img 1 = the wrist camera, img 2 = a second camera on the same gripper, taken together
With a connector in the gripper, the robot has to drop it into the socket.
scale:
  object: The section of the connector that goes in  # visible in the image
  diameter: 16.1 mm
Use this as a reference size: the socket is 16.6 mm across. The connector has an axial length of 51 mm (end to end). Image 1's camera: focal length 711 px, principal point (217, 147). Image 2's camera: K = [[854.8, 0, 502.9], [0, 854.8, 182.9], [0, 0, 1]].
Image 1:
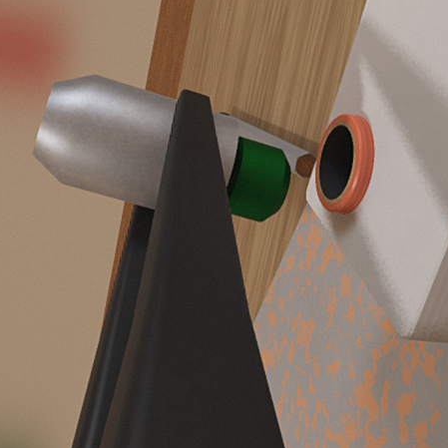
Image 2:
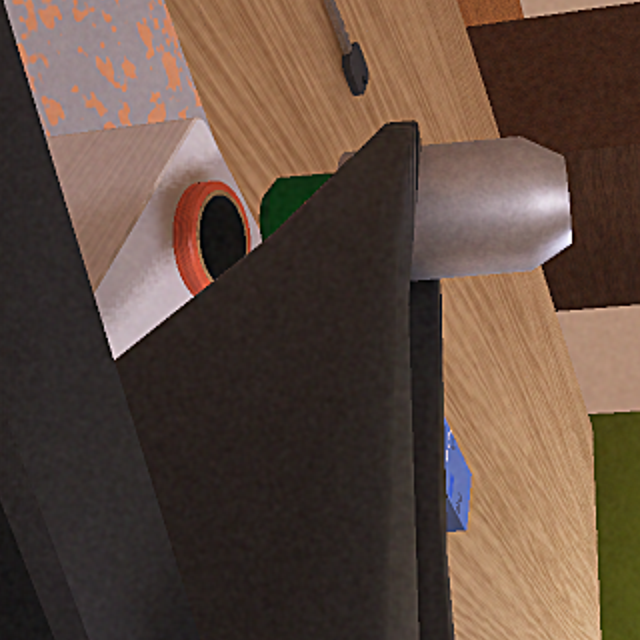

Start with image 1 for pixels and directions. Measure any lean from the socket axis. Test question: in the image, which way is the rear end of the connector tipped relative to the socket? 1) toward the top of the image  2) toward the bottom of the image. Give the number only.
1
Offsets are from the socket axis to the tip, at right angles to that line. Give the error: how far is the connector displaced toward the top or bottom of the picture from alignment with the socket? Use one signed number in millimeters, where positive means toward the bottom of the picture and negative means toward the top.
+7.3 mm
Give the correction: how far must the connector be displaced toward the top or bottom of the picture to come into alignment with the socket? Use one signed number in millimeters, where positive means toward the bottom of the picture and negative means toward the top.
-7.3 mm
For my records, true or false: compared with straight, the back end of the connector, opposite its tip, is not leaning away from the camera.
False
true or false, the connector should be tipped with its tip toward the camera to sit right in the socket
false
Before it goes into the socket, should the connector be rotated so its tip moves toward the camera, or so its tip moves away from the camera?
It should be rotated so its tip moves away from the camera.
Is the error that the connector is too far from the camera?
No
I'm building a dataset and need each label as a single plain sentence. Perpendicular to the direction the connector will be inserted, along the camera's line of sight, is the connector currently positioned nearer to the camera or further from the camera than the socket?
It is positioned nearer to the camera.
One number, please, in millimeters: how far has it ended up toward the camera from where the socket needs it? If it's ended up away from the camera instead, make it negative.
+2.1 mm
